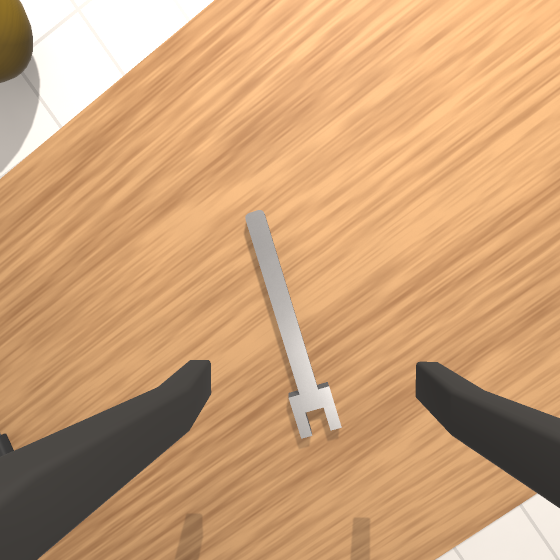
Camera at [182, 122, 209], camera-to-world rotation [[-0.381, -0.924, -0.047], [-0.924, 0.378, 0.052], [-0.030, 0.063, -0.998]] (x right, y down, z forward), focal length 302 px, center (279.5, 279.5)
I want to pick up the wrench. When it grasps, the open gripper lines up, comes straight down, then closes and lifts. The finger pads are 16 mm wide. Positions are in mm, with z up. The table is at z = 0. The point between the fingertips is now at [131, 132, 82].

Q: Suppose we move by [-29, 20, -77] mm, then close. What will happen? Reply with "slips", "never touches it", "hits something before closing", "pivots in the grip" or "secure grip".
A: secure grip

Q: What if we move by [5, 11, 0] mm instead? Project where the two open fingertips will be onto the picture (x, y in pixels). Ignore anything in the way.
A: [184, 376] and [387, 378]

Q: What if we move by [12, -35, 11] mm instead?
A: [273, 328] and [504, 330]

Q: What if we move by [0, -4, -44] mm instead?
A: [236, 346] and [389, 347]

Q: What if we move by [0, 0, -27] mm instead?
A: [224, 358] and [394, 359]

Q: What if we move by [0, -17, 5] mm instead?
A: [245, 368] and [461, 369]

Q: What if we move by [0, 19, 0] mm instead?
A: [171, 393] and [373, 396]
